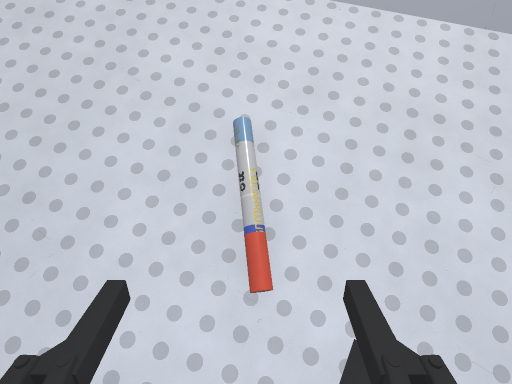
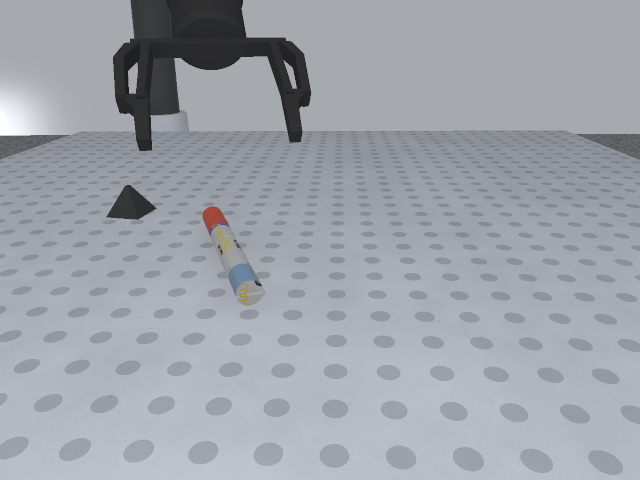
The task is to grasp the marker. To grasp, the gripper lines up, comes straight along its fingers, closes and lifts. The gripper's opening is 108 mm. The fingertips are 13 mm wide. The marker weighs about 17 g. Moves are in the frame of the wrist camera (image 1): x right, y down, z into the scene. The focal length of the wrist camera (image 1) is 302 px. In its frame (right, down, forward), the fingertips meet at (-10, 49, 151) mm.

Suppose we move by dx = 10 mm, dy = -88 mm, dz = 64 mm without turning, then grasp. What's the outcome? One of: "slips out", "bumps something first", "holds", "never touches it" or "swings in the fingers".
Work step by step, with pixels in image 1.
Open fingertips: (180, 137) and (332, 137)
Their height above the table: 43 mm
Way in: clear.
Between the pads: nothing. They close 29 mm to the side of it.
Answer: never touches it

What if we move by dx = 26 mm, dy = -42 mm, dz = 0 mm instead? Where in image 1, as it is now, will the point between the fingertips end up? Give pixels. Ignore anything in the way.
(288, 205)

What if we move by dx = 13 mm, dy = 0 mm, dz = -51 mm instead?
(265, 340)
